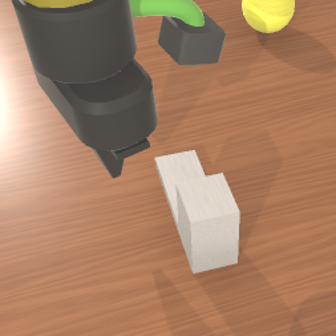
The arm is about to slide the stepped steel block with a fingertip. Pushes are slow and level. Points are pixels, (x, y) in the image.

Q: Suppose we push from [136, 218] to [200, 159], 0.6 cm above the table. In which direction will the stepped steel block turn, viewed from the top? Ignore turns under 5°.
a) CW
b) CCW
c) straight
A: a
